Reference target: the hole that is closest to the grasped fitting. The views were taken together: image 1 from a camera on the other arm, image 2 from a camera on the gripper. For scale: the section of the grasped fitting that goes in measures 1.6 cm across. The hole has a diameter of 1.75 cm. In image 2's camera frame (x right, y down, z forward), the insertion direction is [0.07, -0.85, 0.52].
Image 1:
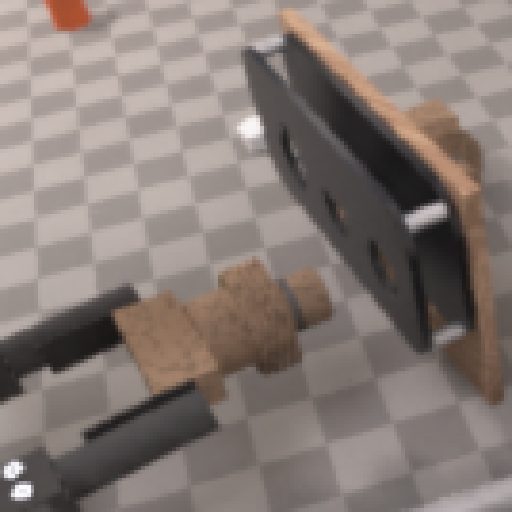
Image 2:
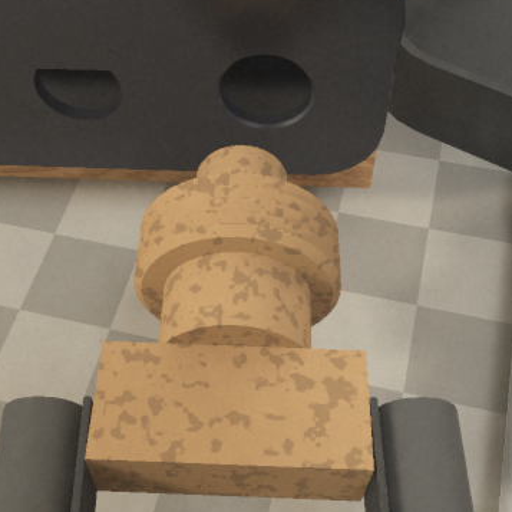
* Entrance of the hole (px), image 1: (382, 269)
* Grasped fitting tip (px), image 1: (321, 292)
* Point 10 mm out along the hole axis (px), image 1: (351, 282)
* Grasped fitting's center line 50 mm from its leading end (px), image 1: (158, 359)
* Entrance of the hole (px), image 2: (265, 93)
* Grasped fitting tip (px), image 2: (242, 176)
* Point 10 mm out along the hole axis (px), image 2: (262, 133)
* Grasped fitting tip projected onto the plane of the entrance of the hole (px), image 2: (248, 100)
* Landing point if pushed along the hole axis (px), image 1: (378, 268)

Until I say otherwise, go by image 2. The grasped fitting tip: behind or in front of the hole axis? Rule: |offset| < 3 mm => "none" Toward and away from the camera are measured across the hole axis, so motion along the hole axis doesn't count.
none

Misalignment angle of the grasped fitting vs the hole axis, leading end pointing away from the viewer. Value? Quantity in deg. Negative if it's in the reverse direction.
3

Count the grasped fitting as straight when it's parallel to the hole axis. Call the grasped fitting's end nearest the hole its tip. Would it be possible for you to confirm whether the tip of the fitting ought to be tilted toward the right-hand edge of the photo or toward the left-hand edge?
It ought to be tilted toward the right-hand edge.

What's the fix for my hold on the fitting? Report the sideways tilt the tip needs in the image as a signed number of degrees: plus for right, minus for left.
2°
